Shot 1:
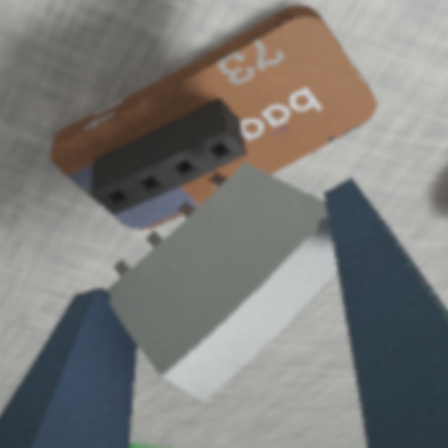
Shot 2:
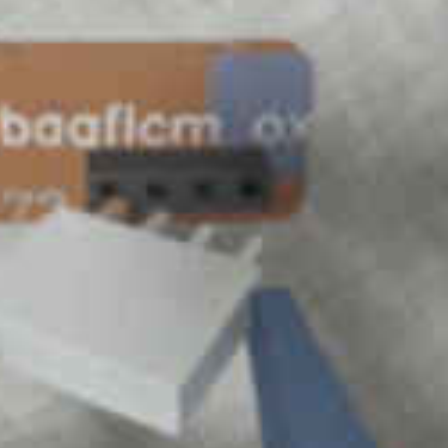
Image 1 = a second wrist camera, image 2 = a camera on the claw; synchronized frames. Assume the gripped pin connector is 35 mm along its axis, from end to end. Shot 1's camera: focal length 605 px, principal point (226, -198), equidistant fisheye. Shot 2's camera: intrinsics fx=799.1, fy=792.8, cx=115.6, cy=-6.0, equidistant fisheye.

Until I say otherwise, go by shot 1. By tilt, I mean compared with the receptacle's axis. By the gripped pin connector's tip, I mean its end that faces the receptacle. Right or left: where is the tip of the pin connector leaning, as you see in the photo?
left
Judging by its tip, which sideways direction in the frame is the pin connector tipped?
Left
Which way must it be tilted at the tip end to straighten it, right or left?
right
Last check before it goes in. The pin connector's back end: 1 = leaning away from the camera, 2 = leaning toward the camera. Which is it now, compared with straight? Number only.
2
